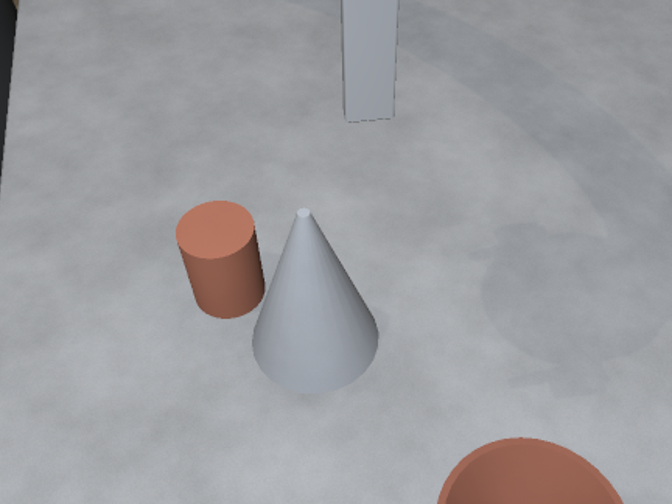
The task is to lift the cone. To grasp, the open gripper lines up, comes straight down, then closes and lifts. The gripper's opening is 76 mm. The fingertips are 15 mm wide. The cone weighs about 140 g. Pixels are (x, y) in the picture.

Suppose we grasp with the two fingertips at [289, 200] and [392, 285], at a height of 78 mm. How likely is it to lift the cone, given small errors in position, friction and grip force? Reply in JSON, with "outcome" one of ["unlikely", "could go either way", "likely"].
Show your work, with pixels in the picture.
Way in: clear.
The fingers overlap it by 11 mm from their tips.
They only catch its edge, so the first finger pushes it aside.
Answer: {"outcome": "unlikely"}
